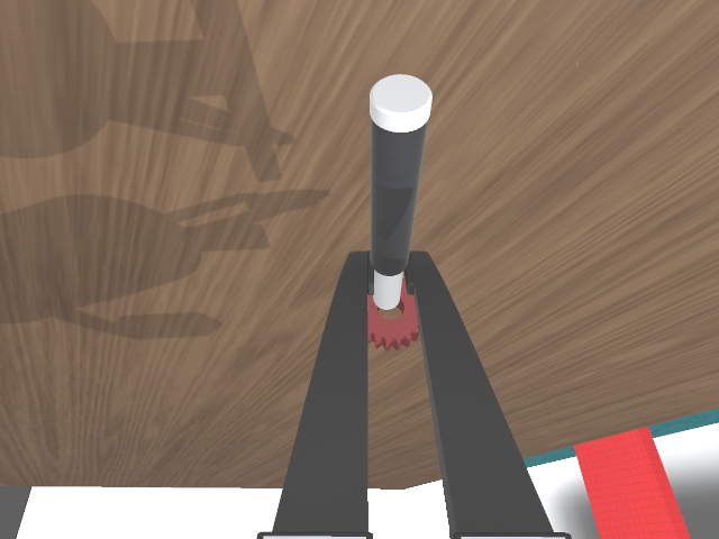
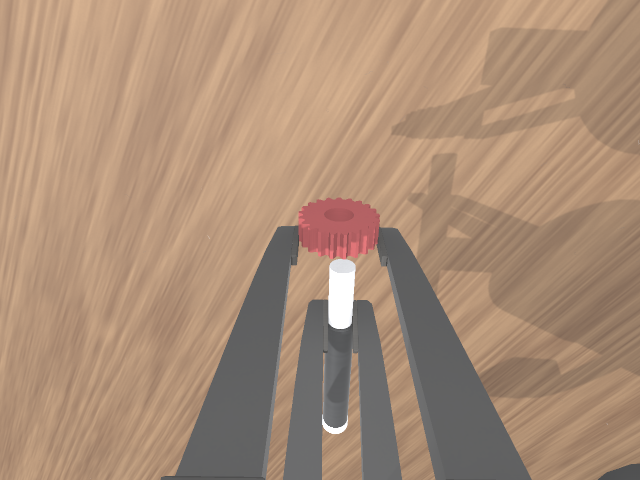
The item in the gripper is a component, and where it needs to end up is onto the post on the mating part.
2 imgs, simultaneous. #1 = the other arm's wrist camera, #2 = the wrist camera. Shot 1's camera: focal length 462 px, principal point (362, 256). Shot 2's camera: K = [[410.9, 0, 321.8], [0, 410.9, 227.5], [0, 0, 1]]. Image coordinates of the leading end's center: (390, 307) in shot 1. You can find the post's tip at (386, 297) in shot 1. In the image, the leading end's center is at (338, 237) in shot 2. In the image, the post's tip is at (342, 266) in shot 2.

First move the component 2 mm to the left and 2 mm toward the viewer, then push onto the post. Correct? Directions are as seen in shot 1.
Yes. It's already straight, so go ahead.
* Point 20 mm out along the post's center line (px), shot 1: (384, 319)
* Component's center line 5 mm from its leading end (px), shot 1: (390, 312)
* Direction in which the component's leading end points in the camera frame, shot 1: [-0.01, -0.51, -0.86]
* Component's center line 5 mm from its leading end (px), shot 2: (338, 225)
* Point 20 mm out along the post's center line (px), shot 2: (344, 217)
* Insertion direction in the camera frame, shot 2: [-0.02, 0.87, 0.49]
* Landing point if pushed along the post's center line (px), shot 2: (337, 263)
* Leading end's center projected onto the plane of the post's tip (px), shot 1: (392, 294)
